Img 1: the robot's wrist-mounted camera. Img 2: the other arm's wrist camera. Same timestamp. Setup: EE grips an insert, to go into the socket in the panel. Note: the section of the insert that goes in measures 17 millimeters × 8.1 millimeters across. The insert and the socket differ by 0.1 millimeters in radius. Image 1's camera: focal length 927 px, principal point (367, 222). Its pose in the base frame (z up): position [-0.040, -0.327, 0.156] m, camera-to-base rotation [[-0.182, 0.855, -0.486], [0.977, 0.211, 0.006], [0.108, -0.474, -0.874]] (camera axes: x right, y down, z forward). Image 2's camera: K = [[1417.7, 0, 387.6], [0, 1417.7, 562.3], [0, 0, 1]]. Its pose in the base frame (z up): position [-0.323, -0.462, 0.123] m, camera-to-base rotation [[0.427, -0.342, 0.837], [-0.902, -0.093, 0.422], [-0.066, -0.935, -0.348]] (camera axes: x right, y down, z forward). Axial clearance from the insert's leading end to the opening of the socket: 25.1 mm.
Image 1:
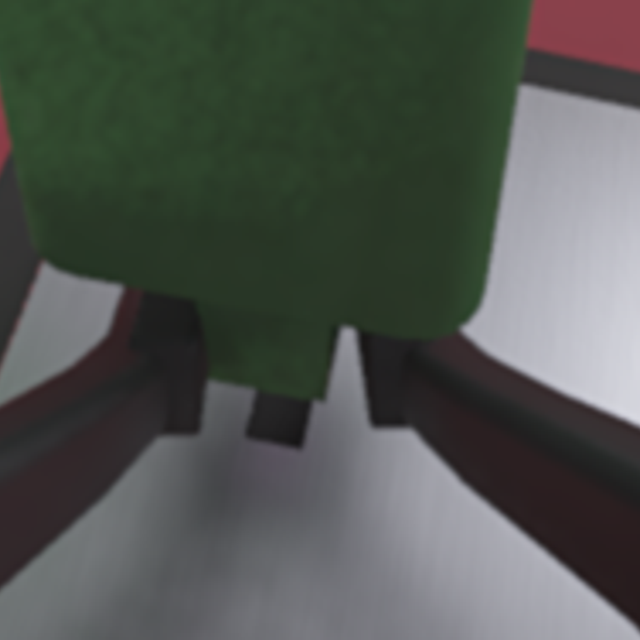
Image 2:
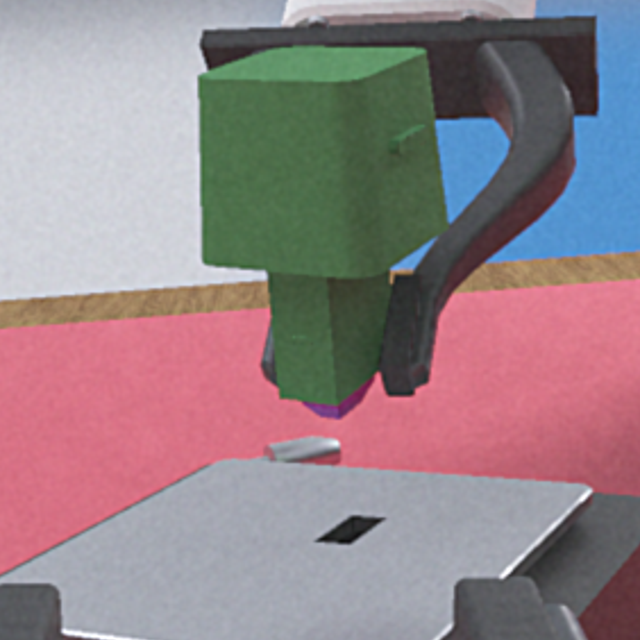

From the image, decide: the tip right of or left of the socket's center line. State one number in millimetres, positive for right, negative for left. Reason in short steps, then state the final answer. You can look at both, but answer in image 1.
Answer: Tip at (294, 316), socket at (287, 384)
Gap along the axis ≈ 25.1 mm
Pushed straight in, it lands at (287, 385)
Its miss has a component of 0.5 px right
Scale that way ≈ 7.1 px/mm
Offset = 0.5 / 7.1 = 0.1 mm
Answer: 0.1
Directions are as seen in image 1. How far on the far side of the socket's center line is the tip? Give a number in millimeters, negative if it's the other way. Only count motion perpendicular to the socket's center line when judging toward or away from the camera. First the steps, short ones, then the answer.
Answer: Image 1: tip at (294, 316), socket at (287, 384)
Image 2: tip at (341, 409), socket at (351, 529)
Let g be the gap along the axis, d the offset away from image 1's camera, and s the offset to the right in image 1
s ≈ 0.1 mm
In image 1 it looks 7.9 mm out along the axis: 0.32 g + 0.95 d = 7.9
In image 2 it looks 23.8 mm out along the axis: 0.95 g - 0.3 d + 0.11 s = 23.8
Solving: g = 25.0 mm, d = -0.1 mm
Answer: -0.1
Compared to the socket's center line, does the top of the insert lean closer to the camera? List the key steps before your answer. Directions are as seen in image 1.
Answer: Tip at (294, 316)
30 mm back along its center line: (294, 149)
If it were straight, that would be at (307, 185)
The difference has a component of 36.3 px farther from the camera
At about 9.48 px/mm, that's 36.3 / 9.48 = 3.8 mm
Its top leans asin(3.8 / 30) = 7° that way, so its tip points closer to the camera
Answer: No
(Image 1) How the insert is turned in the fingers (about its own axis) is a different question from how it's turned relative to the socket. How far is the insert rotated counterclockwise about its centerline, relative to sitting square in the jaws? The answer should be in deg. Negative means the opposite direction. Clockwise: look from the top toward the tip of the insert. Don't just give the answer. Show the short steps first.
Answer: Across its tip, its midline runs from (275, 312) to (313, 319)
Square in the fingers, that would run from (275, 316) to (313, 315)
So it's rolled about 14° clockwise
Answer: -14
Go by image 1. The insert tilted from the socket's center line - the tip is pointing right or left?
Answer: Right
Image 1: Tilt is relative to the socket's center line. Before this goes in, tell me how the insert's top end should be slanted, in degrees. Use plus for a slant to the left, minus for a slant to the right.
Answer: -3°
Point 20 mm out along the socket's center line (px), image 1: (292, 331)
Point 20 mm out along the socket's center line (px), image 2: (343, 434)
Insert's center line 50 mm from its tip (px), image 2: (321, 152)
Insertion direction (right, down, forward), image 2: [0.07, 0.94, 0.35]
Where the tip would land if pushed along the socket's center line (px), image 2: (350, 529)
